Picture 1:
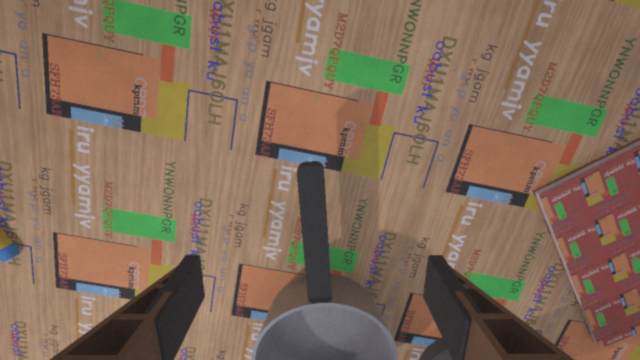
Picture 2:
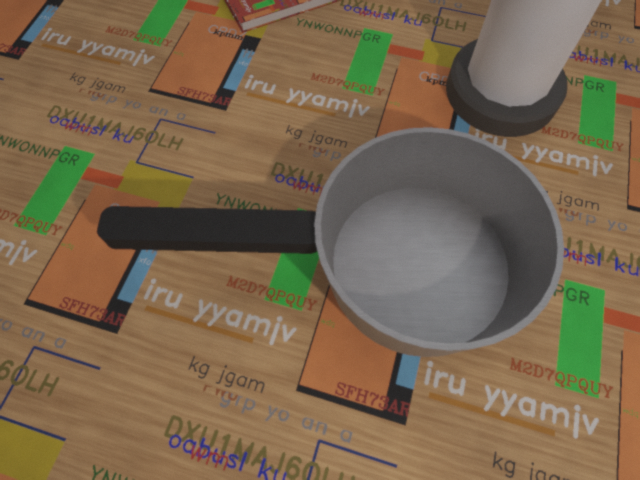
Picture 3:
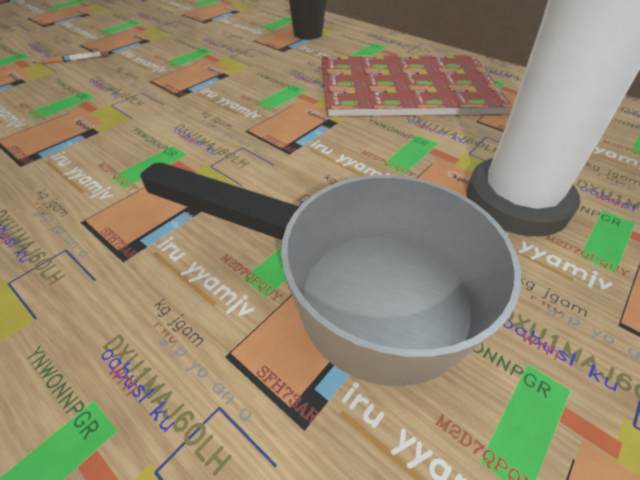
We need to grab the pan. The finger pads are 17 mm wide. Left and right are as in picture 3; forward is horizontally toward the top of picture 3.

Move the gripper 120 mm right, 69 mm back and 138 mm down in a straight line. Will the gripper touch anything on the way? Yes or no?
Yes
